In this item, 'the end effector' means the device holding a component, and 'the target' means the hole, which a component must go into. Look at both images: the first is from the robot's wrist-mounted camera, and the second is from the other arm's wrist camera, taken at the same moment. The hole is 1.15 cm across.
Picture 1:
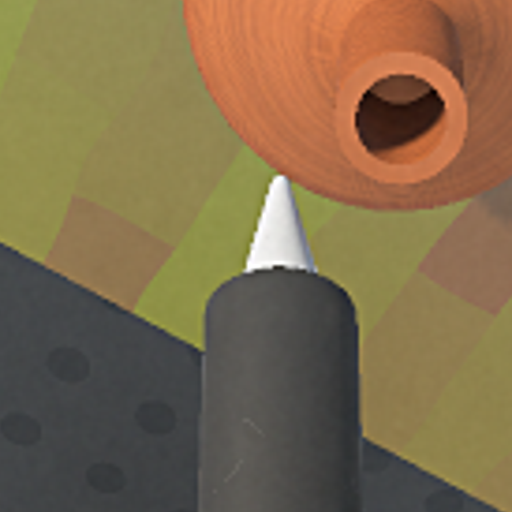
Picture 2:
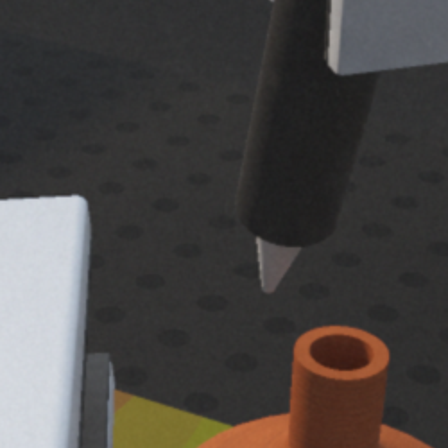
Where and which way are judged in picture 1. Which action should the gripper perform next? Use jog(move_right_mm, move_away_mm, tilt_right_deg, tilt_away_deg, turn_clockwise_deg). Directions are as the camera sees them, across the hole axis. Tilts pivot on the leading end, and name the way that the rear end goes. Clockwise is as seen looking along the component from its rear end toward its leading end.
jog(13.9, -2.1, -4, -19, 0)

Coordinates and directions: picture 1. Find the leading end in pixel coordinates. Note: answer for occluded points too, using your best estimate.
(280, 183)

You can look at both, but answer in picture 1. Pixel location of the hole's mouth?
(401, 120)

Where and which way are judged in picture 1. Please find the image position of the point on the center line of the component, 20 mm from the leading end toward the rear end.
(281, 318)

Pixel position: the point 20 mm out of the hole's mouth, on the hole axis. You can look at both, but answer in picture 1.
(401, 195)

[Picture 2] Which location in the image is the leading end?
(268, 288)

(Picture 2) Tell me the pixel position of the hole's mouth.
(341, 352)

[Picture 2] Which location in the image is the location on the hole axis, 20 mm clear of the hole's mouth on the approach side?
(350, 255)

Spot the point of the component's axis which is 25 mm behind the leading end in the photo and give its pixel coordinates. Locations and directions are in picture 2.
(292, 187)

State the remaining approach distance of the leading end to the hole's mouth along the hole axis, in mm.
15 mm

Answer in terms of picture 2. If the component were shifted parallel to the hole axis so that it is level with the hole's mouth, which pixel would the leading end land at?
(264, 359)

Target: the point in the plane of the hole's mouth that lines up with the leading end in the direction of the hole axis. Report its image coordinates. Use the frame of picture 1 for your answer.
(288, 128)

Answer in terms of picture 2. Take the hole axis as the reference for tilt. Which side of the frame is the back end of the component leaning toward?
Right

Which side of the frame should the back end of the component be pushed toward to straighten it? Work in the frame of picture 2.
Left
